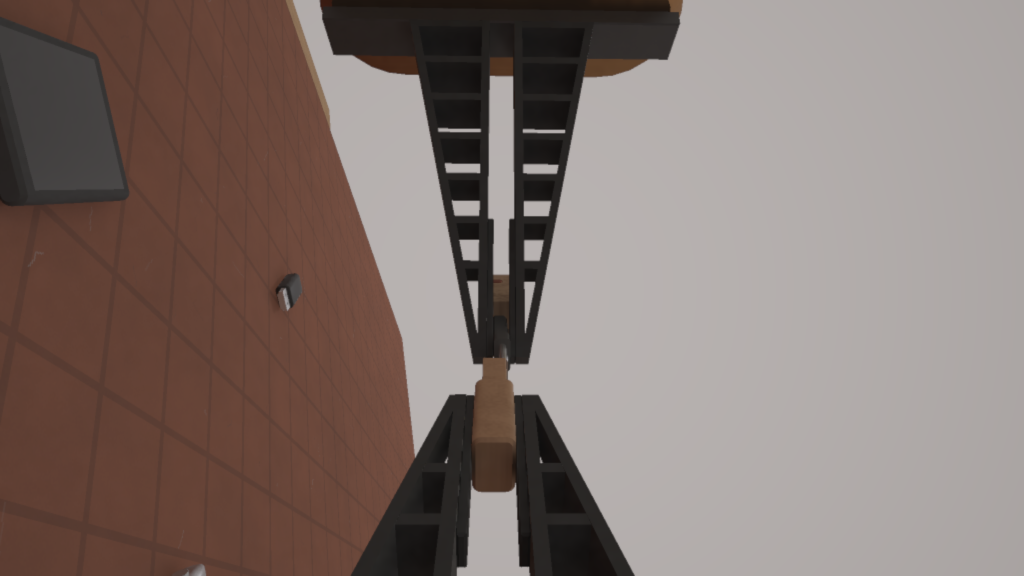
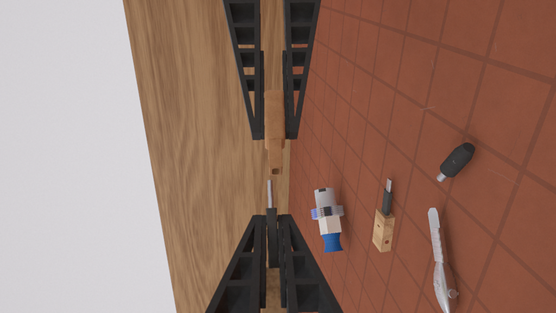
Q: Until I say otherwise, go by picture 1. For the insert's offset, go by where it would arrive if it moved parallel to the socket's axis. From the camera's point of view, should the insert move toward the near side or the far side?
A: Toward the near side.

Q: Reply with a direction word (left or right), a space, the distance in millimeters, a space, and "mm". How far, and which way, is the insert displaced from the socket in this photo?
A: right 2.4 mm

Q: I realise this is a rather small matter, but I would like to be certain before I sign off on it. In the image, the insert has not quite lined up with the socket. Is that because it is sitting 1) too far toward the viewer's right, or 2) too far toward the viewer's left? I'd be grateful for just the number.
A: 1

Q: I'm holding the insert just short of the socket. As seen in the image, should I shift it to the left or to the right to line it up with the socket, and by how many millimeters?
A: To the left, 2.4 mm

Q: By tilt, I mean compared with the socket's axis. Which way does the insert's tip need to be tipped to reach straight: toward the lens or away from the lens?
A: Away from the lens, by 8°.

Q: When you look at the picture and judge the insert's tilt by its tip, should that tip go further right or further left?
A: The tip should go further left.

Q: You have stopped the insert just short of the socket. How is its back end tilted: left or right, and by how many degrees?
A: Left, 2°
